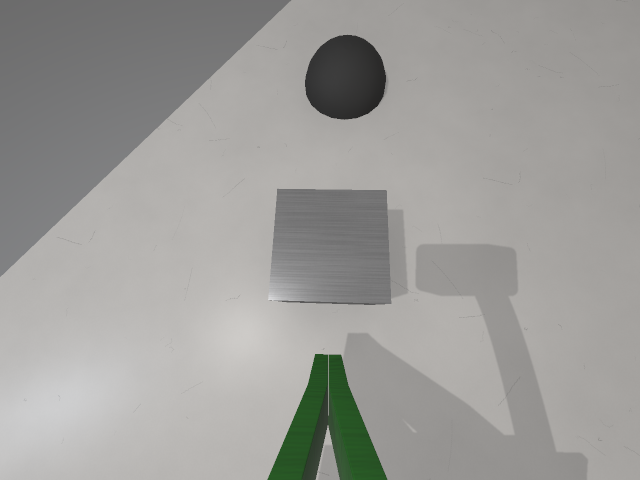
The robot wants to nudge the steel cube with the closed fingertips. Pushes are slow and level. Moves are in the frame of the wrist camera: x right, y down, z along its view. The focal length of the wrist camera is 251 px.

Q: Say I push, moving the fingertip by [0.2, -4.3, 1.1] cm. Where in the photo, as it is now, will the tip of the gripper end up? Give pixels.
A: [331, 278]

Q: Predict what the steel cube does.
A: It slides along with almost no turn.
